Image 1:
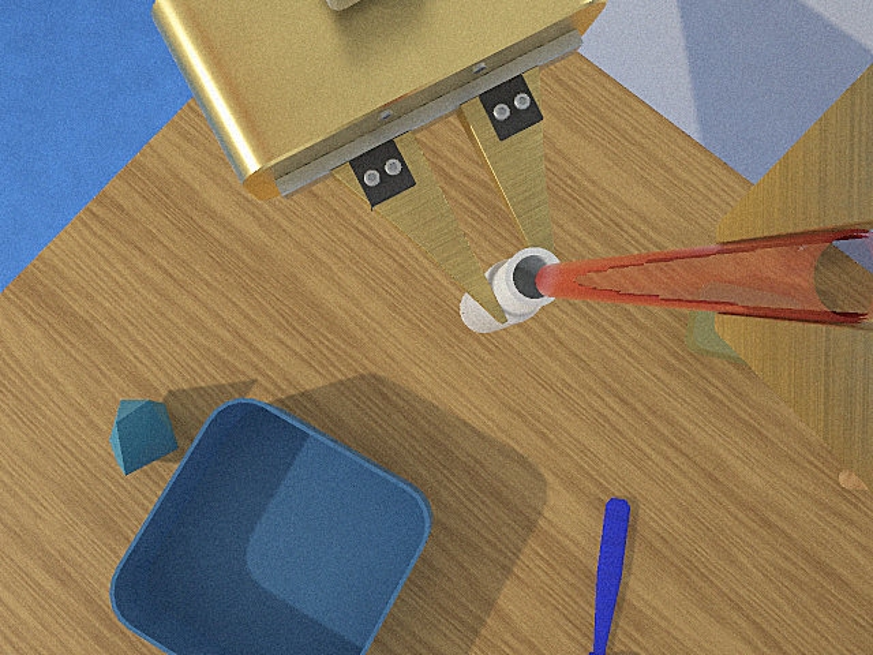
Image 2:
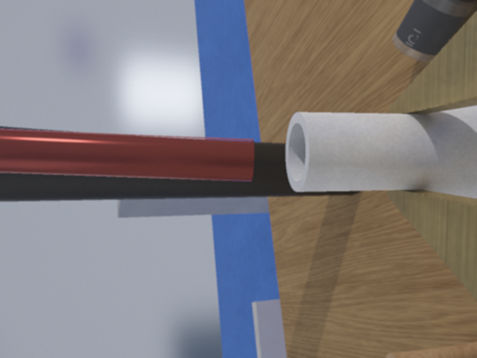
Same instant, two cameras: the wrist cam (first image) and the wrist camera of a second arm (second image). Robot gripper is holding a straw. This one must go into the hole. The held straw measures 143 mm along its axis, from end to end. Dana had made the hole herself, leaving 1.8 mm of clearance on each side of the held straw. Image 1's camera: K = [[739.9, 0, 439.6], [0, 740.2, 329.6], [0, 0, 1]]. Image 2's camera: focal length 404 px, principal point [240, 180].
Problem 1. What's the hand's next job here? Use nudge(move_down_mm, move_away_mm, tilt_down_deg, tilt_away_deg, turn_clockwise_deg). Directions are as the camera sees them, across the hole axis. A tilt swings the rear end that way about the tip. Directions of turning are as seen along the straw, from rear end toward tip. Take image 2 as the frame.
nudge(-1.9, -3.6, 2, -6, 0)

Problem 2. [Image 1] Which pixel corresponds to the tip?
[552, 280]

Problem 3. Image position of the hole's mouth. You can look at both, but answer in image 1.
[534, 276]

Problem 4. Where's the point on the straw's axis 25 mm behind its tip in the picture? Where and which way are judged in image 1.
[573, 280]

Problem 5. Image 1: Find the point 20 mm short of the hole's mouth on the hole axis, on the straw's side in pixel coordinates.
[547, 268]

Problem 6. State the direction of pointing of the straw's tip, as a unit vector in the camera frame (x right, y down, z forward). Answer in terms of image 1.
[-0.07, -0.06, 1.00]

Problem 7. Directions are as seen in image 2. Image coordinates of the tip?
[252, 160]

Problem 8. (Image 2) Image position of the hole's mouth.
[296, 152]

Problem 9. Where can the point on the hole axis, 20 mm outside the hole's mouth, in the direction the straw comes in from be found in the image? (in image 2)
[211, 152]

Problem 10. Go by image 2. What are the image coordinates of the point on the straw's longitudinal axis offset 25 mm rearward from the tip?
[147, 156]

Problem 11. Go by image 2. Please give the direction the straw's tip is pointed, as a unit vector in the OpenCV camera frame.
[1.00, 0.04, 0.06]

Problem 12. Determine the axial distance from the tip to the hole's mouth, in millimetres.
10.0 mm

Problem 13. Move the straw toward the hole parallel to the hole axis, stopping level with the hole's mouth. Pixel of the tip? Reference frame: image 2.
[291, 160]

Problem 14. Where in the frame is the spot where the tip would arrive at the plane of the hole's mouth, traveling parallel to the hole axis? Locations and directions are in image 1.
[545, 284]

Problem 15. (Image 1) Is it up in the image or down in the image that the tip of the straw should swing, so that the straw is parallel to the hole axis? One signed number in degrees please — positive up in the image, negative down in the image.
-6
